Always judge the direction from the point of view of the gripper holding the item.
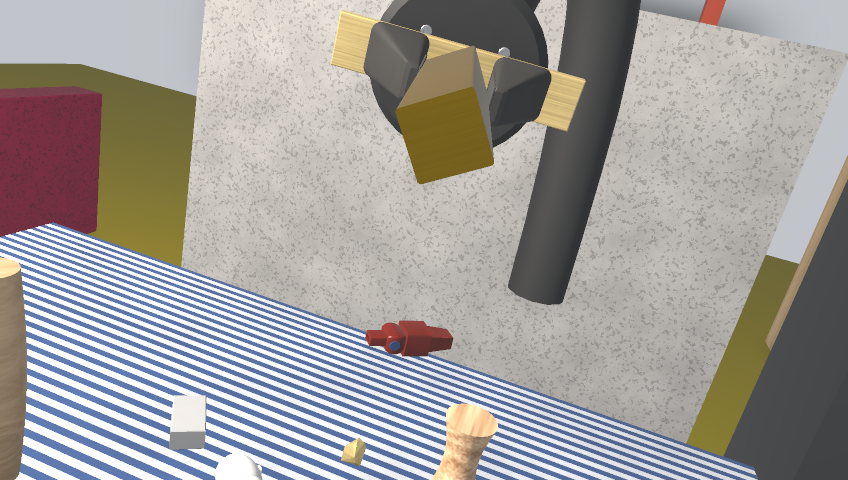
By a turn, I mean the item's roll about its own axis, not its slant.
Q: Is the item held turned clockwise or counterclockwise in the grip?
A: Clockwise

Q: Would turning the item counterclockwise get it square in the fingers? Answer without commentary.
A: Yes
